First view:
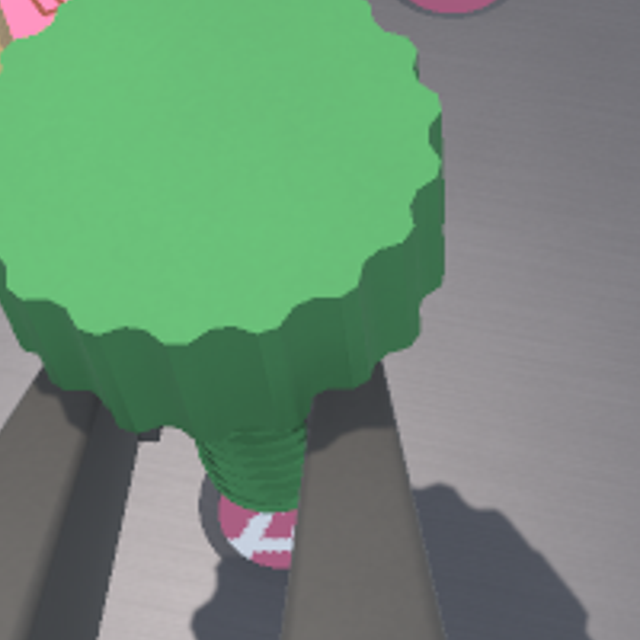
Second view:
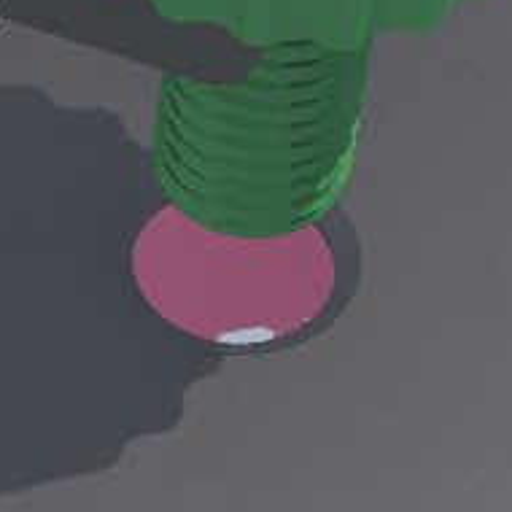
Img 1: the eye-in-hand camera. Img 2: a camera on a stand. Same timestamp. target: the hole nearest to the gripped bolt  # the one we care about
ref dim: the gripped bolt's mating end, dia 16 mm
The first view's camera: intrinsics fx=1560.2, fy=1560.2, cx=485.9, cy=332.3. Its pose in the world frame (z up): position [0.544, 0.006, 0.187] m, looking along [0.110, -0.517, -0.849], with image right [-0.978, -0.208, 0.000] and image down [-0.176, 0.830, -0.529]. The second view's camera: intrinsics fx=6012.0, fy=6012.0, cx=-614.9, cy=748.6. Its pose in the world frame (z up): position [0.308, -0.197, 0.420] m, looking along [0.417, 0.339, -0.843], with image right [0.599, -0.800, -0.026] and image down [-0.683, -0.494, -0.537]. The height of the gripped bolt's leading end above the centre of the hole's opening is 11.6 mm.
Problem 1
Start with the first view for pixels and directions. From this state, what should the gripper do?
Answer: It's lined up and straight, so push it straight in.
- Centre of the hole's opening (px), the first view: (289, 497)
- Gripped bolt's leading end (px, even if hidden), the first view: (276, 449)
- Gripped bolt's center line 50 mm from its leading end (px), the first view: (205, 160)
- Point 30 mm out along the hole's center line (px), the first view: (256, 362)
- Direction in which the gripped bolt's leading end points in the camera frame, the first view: [0.00, 0.53, 0.85]
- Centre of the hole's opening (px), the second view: (235, 254)
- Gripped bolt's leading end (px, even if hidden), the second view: (249, 165)
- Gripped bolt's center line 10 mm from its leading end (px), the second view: (261, 86)
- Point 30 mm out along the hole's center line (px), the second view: (271, 19)
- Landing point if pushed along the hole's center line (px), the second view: (235, 253)
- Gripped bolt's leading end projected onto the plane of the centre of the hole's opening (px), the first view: (288, 497)
